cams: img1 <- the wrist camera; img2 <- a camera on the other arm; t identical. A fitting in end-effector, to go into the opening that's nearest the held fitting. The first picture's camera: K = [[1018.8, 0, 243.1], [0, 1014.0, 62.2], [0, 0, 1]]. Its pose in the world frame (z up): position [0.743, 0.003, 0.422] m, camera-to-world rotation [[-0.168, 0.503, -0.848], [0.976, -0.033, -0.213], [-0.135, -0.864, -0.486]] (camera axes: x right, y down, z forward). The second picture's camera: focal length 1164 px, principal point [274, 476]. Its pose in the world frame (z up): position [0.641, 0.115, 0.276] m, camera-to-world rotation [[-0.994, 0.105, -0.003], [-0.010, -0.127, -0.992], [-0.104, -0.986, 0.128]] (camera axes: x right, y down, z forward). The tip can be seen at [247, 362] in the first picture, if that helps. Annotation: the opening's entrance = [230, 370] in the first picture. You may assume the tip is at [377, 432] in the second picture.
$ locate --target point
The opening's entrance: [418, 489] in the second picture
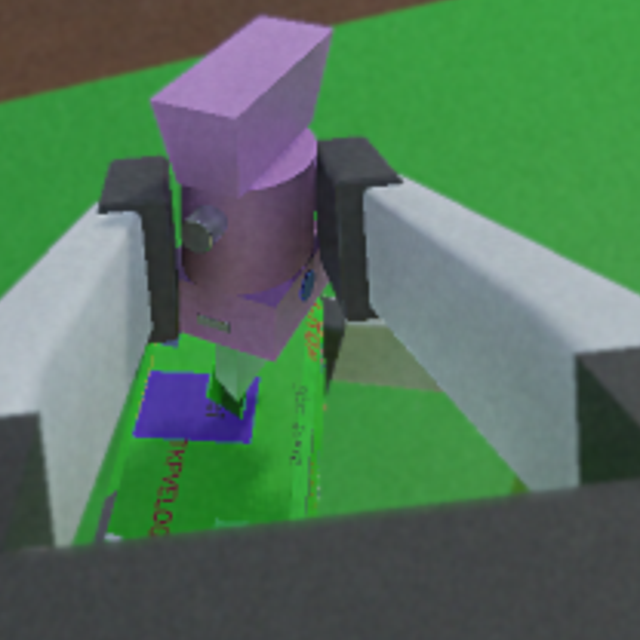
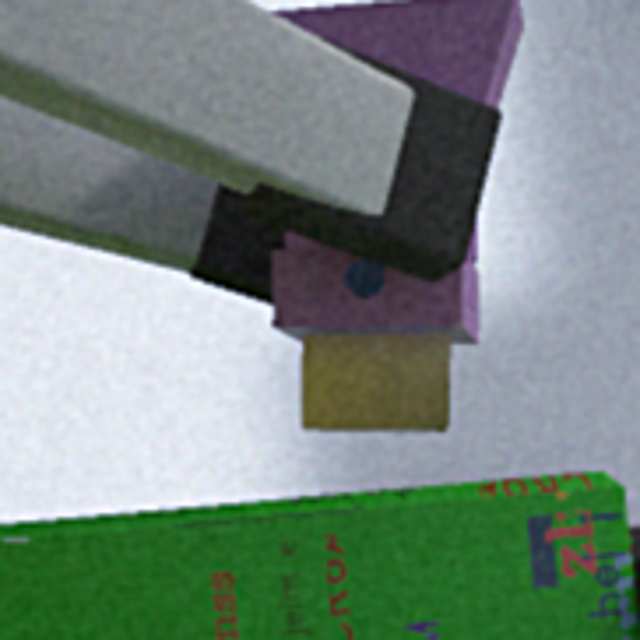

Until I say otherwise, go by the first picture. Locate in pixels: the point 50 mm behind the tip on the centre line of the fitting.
[249, 83]
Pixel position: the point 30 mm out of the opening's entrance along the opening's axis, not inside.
[218, 232]
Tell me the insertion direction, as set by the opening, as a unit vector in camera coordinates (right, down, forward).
[0.06, 0.87, 0.49]
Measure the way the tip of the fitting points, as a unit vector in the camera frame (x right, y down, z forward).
[0.00, 0.92, 0.40]
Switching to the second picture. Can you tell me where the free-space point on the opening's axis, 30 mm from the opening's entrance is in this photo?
[397, 266]
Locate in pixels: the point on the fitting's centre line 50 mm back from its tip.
[385, 46]
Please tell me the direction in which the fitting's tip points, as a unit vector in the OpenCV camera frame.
[-0.02, 1.00, -0.01]
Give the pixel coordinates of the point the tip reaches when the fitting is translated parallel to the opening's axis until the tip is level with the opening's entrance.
[383, 491]
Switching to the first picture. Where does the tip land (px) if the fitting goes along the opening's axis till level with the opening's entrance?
[250, 395]
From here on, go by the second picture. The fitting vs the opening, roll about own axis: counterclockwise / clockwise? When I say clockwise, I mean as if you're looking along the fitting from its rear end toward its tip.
clockwise
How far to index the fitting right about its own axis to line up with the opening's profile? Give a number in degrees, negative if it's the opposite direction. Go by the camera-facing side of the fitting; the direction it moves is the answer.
19
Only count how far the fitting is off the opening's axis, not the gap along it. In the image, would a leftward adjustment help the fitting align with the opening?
No
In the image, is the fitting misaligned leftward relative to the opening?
Yes
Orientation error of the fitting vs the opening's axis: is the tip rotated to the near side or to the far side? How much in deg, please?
far side, 2 degrees
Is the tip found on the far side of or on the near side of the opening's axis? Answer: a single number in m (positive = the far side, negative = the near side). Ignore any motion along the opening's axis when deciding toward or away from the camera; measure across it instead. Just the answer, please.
-0.0049
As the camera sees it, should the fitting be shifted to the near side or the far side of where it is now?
the far side
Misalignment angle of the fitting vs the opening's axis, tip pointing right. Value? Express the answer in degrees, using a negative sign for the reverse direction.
-7
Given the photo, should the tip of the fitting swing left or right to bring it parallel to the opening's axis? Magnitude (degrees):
right, 7 degrees
